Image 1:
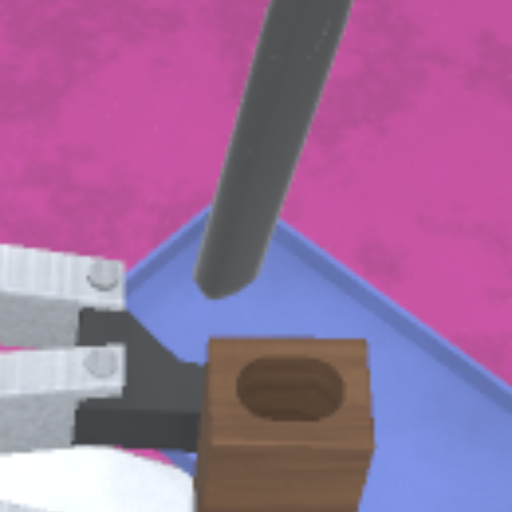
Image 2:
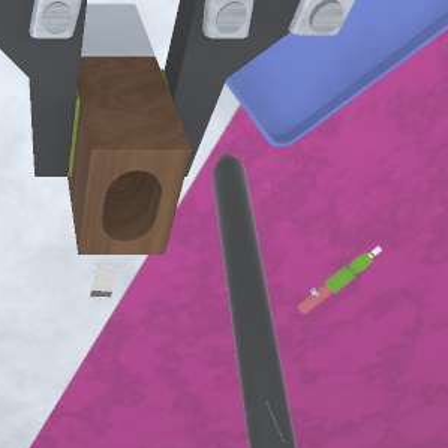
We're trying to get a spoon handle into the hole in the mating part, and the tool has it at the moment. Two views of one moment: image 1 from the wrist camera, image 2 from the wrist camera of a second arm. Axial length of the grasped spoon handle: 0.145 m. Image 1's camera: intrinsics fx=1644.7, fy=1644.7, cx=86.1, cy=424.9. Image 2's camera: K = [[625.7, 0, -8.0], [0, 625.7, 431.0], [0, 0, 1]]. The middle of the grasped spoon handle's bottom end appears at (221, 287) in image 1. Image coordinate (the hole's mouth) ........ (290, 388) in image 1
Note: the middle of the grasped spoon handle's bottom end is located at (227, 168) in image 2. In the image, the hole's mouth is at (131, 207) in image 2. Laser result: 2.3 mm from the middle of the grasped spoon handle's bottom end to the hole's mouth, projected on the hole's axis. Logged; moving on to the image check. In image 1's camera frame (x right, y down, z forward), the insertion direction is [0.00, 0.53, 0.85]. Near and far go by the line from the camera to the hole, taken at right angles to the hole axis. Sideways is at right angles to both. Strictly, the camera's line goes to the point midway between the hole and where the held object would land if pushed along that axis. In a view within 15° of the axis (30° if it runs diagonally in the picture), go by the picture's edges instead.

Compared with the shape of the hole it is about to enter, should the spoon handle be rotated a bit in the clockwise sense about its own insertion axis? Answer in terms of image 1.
Yes
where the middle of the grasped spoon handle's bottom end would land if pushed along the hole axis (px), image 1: (220, 298)

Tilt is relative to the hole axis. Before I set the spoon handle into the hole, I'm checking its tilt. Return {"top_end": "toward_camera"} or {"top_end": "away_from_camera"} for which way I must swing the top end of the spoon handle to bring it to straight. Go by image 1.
{"top_end": "away_from_camera"}

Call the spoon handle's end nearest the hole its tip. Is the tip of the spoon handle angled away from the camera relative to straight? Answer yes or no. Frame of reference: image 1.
yes
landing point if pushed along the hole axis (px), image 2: (223, 160)

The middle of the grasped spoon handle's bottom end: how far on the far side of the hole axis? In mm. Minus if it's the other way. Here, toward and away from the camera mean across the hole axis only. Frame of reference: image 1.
12

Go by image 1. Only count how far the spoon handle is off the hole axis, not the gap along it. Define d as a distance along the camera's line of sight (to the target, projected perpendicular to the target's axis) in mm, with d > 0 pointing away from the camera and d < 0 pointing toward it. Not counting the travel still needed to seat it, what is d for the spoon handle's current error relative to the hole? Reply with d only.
12
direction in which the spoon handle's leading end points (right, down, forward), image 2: [0.10, -0.84, 0.54]
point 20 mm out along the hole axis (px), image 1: (308, 290)
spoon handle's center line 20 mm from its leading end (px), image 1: (249, 199)

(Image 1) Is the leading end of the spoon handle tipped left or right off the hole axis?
left

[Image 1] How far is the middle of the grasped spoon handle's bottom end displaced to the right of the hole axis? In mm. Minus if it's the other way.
-10
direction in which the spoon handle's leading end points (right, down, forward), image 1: [-0.09, 0.43, 0.90]

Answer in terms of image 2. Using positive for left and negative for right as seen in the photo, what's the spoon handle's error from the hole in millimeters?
-16 mm
